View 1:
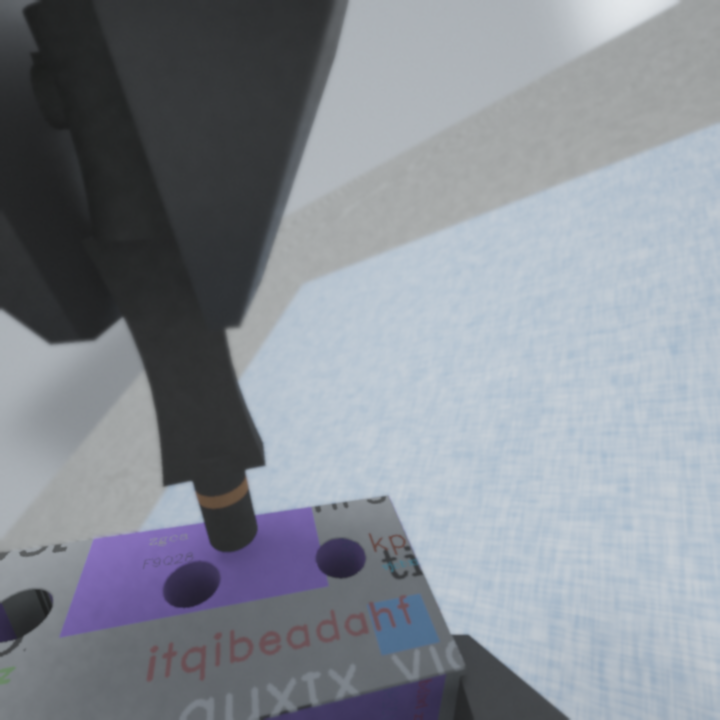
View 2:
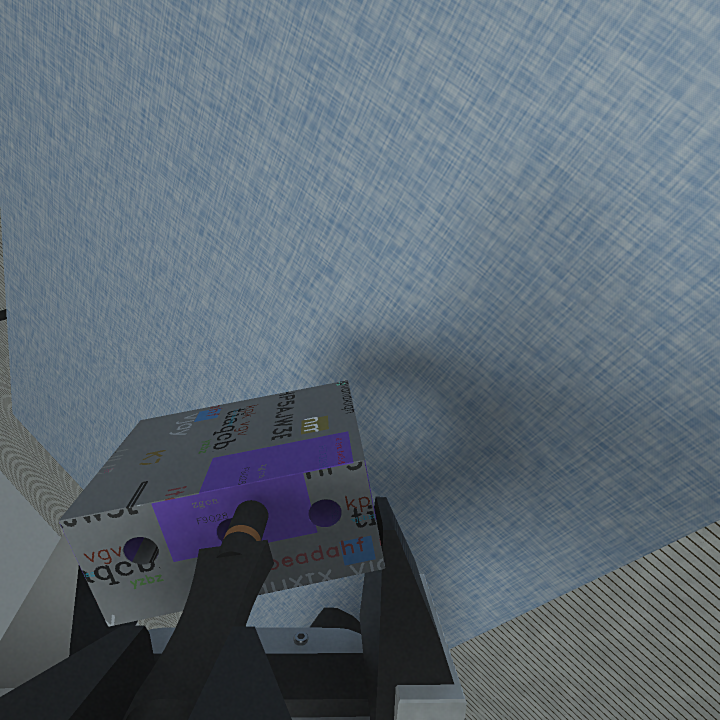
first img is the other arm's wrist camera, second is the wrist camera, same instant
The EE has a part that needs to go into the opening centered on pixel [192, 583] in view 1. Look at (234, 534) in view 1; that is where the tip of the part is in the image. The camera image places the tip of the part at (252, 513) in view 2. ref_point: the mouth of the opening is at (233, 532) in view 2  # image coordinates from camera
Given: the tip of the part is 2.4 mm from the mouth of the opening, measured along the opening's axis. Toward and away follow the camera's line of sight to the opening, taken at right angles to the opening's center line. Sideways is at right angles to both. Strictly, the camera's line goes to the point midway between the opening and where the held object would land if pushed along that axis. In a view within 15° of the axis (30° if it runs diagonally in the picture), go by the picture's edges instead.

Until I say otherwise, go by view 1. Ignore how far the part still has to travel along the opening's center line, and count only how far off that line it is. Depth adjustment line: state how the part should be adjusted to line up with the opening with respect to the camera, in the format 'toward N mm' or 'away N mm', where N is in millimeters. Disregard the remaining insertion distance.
toward 4.8 mm
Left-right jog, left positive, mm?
6.8 mm
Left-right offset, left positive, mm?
-6.8 mm
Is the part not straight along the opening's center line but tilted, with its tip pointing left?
no
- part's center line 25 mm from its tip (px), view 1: (198, 394)
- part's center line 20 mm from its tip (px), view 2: (228, 580)
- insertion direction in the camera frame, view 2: [-0.10, -0.32, 0.94]
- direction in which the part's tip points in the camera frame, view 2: [0.00, -0.32, 0.95]
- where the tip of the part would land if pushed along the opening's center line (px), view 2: (253, 507)
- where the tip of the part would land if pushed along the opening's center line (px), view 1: (235, 545)
